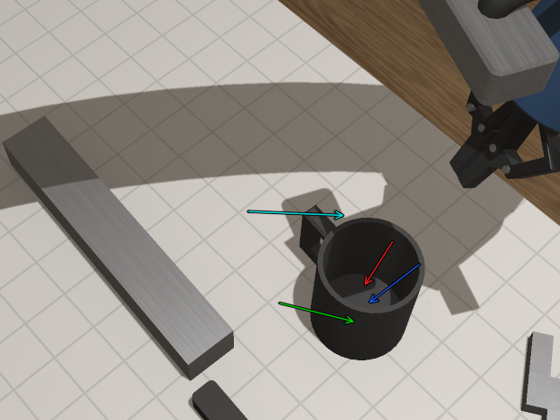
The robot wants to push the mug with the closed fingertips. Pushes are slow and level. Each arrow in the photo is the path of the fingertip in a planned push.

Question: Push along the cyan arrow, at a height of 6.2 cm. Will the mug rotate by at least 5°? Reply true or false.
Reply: true
